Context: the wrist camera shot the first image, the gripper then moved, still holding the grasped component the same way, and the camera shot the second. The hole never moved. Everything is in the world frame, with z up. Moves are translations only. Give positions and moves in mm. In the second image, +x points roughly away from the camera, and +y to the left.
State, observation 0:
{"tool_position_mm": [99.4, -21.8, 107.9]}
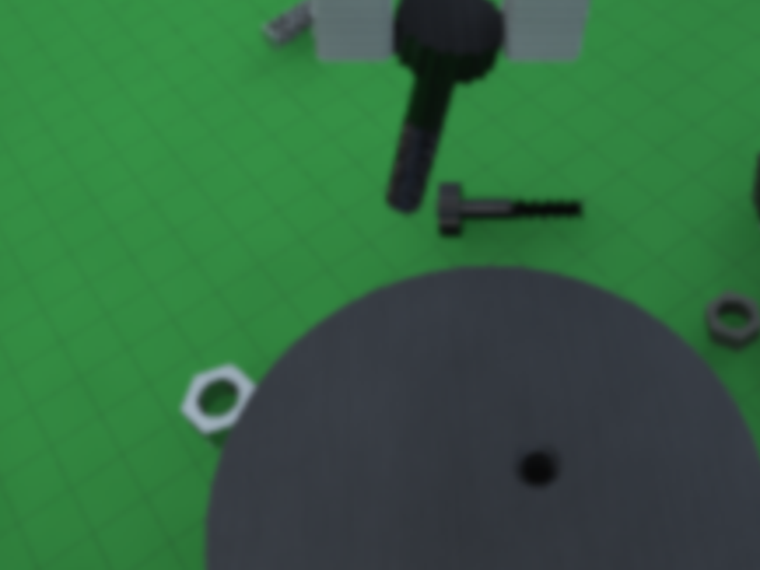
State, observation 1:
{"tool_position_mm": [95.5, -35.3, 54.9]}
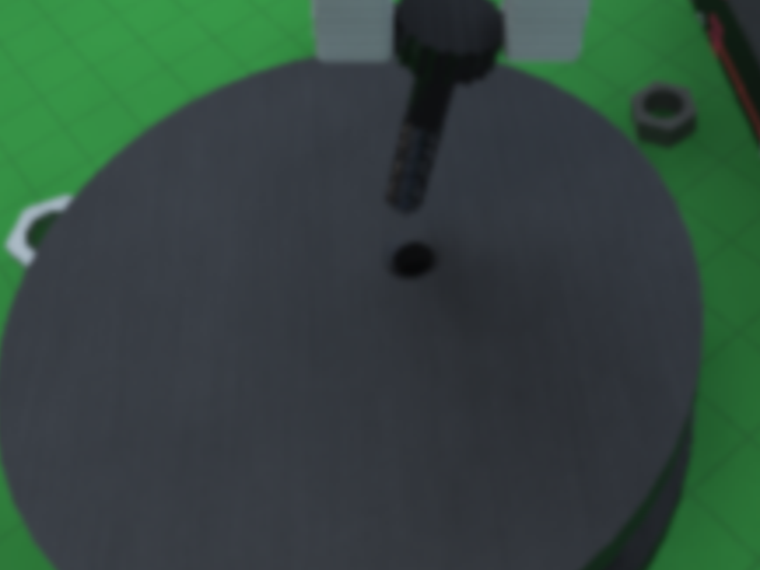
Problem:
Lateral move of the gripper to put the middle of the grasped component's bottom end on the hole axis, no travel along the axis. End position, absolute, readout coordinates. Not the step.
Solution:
[91.4, -35.1, 54.9]
